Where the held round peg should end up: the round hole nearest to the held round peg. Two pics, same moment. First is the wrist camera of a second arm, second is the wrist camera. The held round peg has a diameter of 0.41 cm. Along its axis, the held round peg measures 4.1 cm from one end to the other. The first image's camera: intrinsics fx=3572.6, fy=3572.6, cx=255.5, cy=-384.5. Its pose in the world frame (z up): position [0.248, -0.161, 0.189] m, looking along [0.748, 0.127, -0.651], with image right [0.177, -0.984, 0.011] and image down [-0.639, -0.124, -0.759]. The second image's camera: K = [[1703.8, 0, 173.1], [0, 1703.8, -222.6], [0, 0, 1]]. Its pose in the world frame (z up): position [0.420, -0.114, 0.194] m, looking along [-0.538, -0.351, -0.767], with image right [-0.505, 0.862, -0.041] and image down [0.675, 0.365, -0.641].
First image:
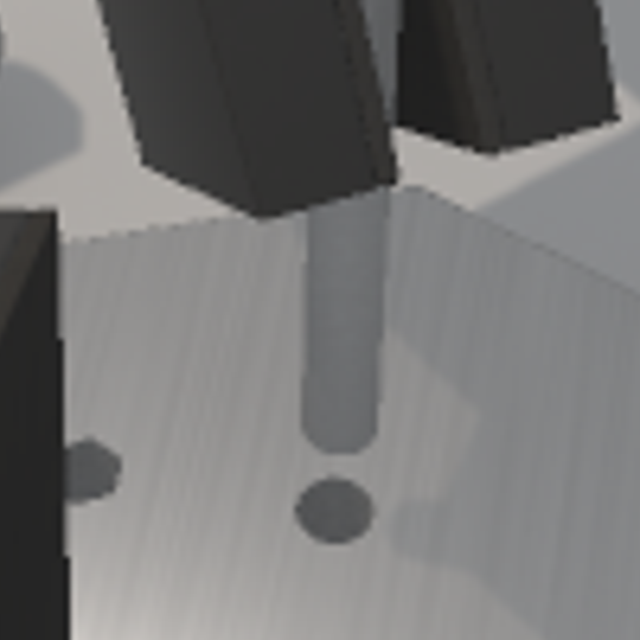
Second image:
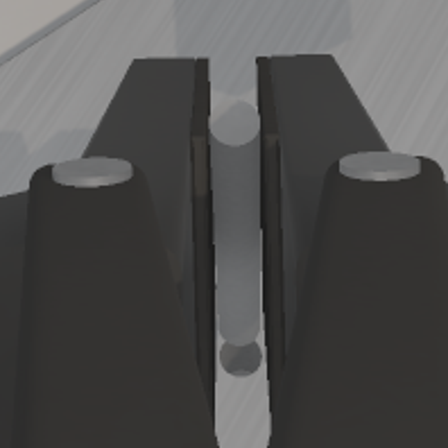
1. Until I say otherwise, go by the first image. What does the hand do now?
It's lined up and straight, so guide it straight in.
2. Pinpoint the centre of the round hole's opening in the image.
x=334, y=510
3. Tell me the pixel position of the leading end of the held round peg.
x=339, y=424
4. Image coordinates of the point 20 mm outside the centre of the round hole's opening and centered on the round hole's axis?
x=344, y=275
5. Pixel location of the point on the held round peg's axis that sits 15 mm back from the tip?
x=346, y=241
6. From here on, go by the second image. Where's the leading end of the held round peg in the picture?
x=239, y=325
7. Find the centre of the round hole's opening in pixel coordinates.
x=240, y=356
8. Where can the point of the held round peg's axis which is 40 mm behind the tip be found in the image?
x=234, y=126
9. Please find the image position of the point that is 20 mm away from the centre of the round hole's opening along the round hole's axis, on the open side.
x=238, y=273
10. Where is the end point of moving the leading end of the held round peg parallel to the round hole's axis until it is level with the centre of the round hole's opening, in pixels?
x=240, y=355
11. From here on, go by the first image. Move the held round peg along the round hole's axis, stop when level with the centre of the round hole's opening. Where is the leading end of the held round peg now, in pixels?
x=335, y=510
